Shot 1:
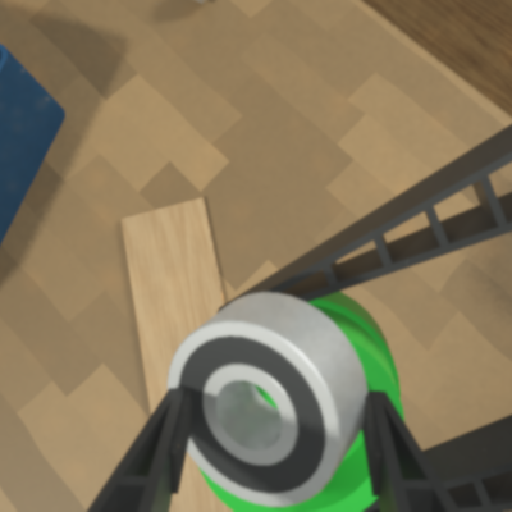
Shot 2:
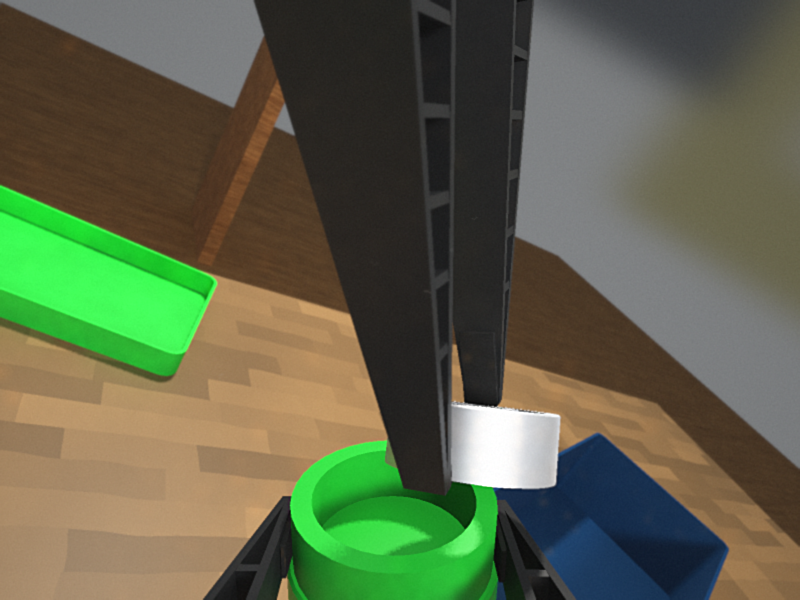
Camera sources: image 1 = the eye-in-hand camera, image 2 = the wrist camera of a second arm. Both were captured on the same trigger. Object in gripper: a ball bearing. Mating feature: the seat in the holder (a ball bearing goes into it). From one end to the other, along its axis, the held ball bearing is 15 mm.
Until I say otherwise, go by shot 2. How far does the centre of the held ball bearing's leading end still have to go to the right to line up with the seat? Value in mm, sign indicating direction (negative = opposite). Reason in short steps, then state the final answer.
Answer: Leading end at (468, 470), seat at (394, 495)
Gap along the axis ≈ 9.5 mm
Pushed straight in, it lands at (466, 505)
Its miss has a component of 72.3 px to the right
Scale that way ≈ 4.24 px/mm
Offset = 72.3 / 4.24 = 17.1 mm
=> -17.1
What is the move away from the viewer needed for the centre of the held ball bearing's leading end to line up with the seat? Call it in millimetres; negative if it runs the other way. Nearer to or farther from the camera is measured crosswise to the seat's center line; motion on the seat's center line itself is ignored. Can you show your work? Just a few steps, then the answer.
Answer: Shot 2: leading end at (468, 470), seat at (394, 495)
Shot 1: leading end at (282, 379), seat at (298, 431)
Let g be the gap along the axis, d the offset away from shot 2's camera, and s the offset to the right in shot 2
s ≈ 17.1 mm
In shot 2 it looks 5.8 mm out along the axis: 0.8 g + 0.6 d - 0.04 s = 5.8
In shot 1 it looks -3.1 mm across the axis (right is positive): -0.96 d - 0.28 s = -3.1
Solving: g = 9.4 mm, d = -1.8 mm
=> 1.8
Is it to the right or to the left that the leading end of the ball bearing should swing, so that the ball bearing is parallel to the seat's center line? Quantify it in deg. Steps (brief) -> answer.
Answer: Leading end at (468, 470)
10 mm back along its center line: (472, 426)
If it were straight, that would be at (471, 431)
The difference has a component of 2.7 px to the right
At about 4.42 px/mm, that's 2.7 / 4.42 = 0.6 mm
Its back end leans asin(0.6 / 10) = 3° that way, so its leading end points to the left
=> right, 3°
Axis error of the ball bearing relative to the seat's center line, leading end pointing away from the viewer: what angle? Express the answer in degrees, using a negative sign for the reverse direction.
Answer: -27
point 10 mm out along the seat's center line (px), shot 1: (299, 455)
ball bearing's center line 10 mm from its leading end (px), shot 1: (259, 403)
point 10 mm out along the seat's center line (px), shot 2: (394, 459)
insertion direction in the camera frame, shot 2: [-0.02, 0.95, 0.31]
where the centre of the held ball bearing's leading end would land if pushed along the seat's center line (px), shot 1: (282, 360)
